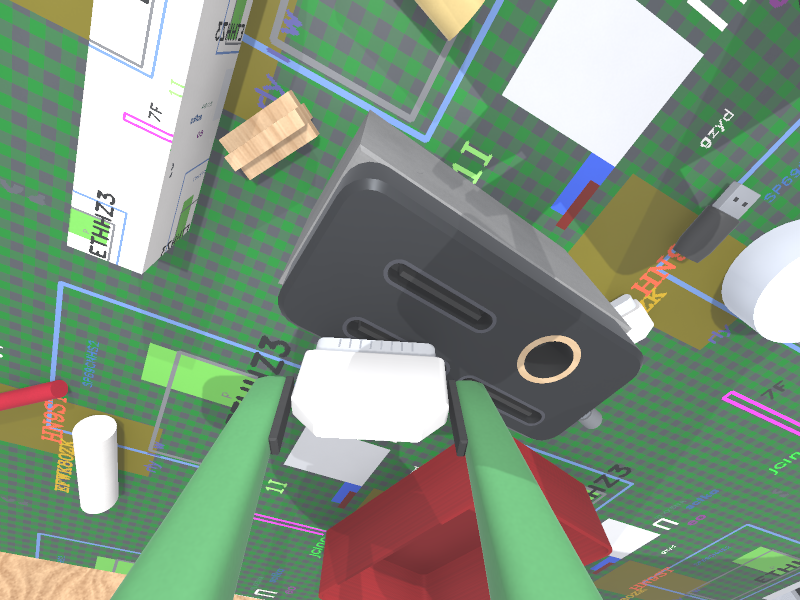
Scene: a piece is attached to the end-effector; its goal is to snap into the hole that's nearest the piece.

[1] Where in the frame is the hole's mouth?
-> [398, 349]
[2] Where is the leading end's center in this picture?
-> [376, 346]
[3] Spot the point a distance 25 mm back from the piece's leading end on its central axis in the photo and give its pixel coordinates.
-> [369, 419]
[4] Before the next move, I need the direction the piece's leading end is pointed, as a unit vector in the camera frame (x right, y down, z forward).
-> [0.02, -0.56, 0.83]
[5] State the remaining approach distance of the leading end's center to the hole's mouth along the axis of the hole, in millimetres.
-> 2 mm
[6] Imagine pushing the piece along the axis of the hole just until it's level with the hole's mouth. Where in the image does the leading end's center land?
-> [376, 342]
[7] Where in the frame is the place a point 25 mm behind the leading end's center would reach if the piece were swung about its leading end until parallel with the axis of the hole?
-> [373, 417]
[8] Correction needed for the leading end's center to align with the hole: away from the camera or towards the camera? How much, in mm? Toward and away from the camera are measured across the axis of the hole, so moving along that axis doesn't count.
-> Away, 3 mm
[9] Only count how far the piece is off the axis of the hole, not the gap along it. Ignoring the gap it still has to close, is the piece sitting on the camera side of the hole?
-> Yes
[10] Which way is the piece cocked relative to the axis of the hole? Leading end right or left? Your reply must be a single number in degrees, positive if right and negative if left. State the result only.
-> 2
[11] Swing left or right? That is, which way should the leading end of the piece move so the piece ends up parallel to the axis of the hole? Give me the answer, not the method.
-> Left
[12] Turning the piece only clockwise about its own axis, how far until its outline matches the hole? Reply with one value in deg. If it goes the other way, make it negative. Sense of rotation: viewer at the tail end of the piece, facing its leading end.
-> 30
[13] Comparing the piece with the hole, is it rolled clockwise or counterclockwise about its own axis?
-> Counterclockwise
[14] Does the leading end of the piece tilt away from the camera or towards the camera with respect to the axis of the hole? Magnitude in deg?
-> Towards, 1°
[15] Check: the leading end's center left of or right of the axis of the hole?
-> Left
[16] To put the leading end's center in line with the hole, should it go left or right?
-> Right
